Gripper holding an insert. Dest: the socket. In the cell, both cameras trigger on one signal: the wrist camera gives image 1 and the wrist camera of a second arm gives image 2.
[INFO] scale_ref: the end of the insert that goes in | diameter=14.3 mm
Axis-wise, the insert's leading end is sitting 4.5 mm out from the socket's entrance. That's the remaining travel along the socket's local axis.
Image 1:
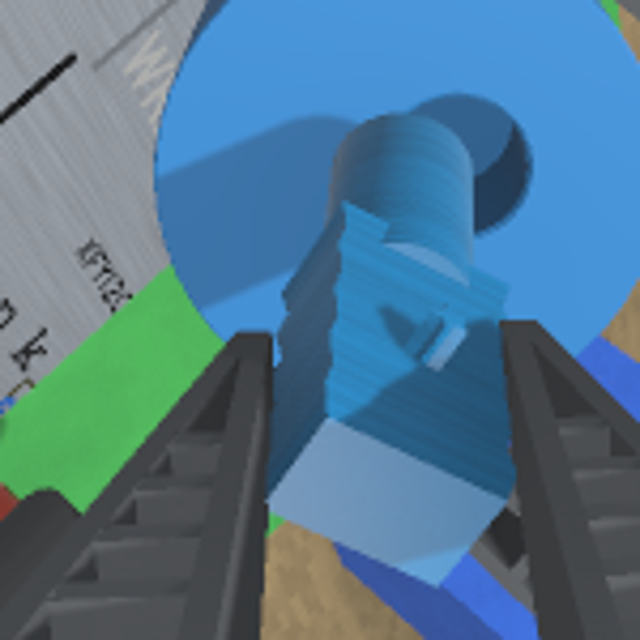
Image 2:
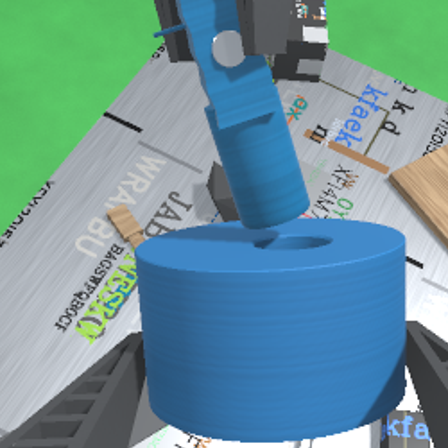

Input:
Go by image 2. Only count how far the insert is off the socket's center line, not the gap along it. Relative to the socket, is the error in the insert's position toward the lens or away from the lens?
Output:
Away from the lens

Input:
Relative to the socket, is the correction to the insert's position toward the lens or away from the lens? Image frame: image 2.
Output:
Toward the lens

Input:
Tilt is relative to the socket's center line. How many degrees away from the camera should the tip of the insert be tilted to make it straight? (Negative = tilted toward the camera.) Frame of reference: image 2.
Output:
-7.6°

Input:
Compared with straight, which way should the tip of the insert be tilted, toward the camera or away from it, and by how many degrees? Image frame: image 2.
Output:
Toward the camera, 7.6°
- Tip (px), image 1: (402, 171)
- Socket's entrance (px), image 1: (455, 168)
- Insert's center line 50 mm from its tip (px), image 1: (384, 500)
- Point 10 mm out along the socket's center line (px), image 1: (460, 195)
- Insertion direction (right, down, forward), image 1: [-0.03, -0.33, 0.94]
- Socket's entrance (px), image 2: (291, 241)
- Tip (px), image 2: (276, 215)
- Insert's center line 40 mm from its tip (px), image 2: (212, 9)
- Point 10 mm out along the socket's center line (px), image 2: (289, 189)
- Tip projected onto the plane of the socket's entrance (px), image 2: (277, 237)
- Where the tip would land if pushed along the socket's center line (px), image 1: (401, 159)

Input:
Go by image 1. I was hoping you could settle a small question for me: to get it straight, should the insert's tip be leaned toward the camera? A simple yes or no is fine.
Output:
No

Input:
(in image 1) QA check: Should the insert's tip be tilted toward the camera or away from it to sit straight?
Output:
The tip should be tilted 15.0° away from the camera.
